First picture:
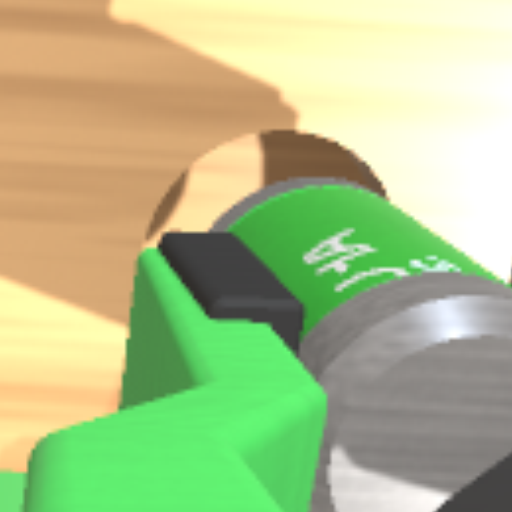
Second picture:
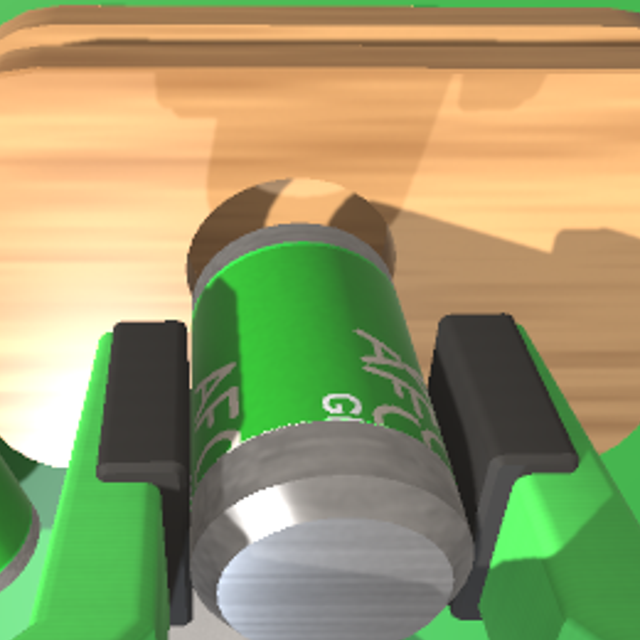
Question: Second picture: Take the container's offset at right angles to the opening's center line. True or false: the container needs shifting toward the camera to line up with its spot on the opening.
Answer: False
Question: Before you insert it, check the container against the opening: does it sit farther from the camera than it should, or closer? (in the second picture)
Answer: Closer
